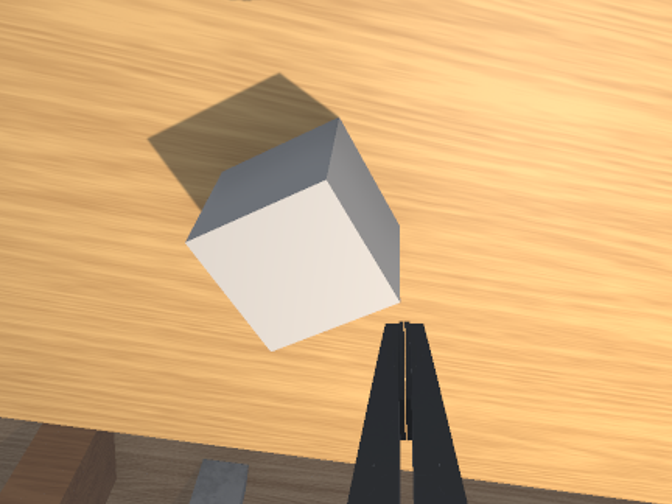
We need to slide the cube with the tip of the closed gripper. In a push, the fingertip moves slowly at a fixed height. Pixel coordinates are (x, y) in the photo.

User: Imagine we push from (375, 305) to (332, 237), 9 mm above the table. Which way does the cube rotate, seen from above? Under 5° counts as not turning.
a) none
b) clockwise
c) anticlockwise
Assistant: a

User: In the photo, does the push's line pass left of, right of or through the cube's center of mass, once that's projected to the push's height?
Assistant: Through it

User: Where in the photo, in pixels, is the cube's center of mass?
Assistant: (305, 233)
